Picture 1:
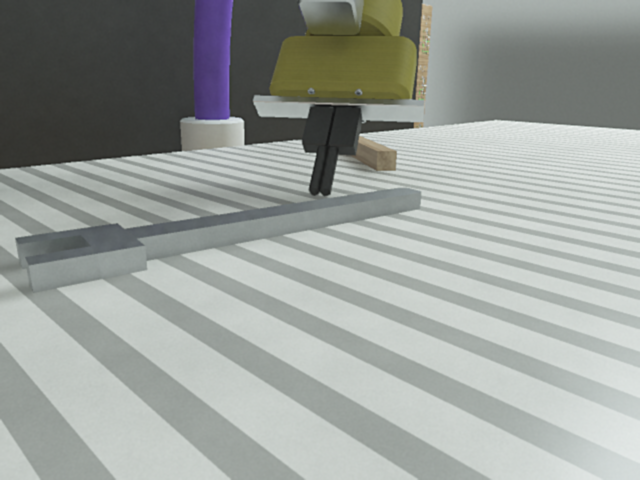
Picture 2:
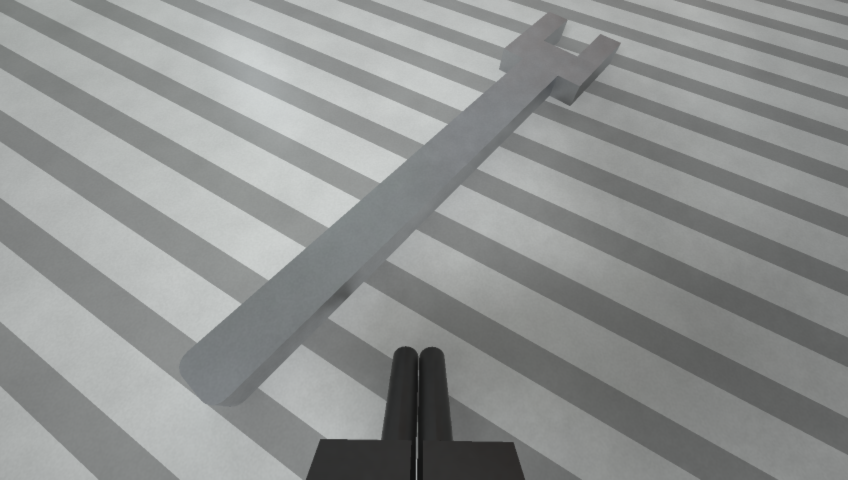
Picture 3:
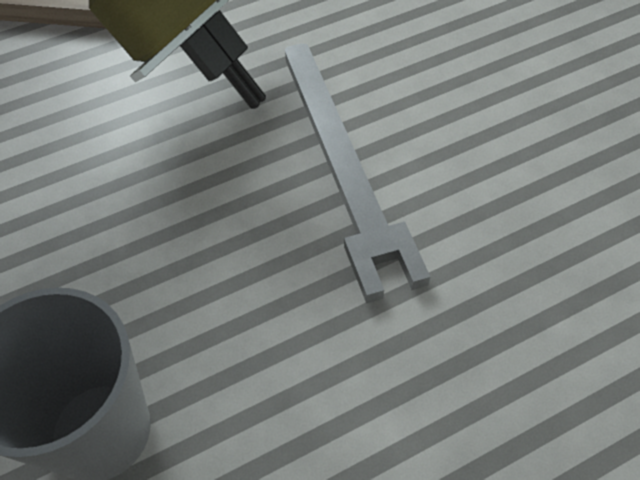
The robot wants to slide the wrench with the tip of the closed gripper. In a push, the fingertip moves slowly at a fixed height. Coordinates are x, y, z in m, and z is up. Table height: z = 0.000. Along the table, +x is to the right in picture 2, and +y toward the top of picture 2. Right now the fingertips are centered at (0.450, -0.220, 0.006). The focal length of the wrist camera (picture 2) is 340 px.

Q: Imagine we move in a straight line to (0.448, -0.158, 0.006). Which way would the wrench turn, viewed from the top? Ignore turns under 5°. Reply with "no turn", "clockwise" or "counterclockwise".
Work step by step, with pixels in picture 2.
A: The push goes from (418, 356) to (413, 190).
In picture 2, it goes mostly up.
The center of mass is at (462, 146).
The push's line passes left of the center of mass.
Pushing up, left of the center of mass, turns it clockwise.
Answer: clockwise

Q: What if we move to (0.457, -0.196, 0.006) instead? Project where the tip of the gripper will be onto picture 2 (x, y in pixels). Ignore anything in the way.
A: (440, 282)

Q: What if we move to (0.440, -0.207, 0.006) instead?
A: (386, 314)

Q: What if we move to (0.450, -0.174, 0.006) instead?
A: (419, 225)

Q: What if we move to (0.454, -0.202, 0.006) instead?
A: (429, 298)
